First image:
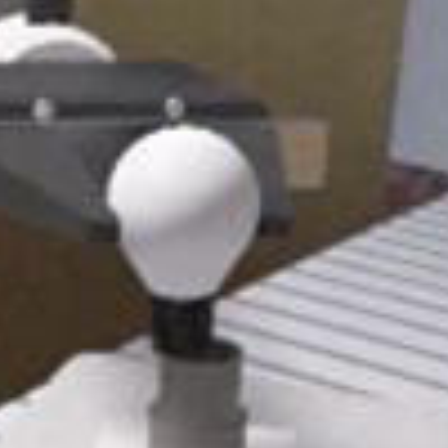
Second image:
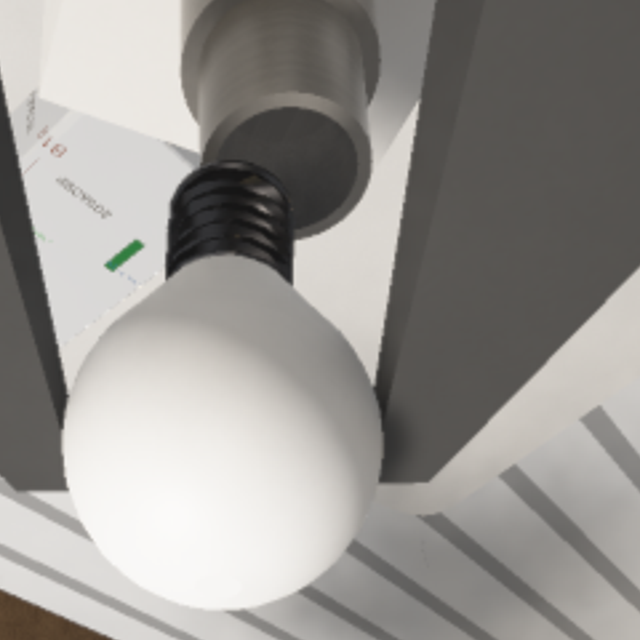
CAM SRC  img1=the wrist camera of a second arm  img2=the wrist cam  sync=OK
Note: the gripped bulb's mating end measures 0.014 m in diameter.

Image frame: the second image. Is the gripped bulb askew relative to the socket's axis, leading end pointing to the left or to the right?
right

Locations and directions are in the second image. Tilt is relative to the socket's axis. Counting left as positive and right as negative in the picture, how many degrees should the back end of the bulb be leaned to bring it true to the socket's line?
-2.8°

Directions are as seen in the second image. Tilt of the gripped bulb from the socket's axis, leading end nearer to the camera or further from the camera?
further

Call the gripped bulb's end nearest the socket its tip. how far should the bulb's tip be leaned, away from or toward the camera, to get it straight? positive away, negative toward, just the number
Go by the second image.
-1.8°

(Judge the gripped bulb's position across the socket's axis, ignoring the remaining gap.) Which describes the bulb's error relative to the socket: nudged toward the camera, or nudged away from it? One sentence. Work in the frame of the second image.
It's nudged away from the camera.
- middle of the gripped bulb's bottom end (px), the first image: (182,349)
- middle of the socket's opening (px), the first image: (202,349)
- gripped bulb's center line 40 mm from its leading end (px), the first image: (184,165)
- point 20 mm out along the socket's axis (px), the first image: (209,262)
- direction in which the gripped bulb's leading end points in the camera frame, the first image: [-0.03, 0.89, 0.46]
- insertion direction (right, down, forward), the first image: [-0.09, 0.88, 0.47]
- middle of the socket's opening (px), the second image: (285,172)
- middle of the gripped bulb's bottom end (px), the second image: (231,211)
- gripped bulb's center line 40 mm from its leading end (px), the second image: (220,519)
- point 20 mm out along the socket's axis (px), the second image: (294,319)
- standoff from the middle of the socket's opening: 1.8 mm
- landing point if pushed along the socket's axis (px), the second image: (231,199)
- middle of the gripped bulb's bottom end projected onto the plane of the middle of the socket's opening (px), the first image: (181,356)

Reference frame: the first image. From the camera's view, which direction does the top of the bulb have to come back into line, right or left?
Right
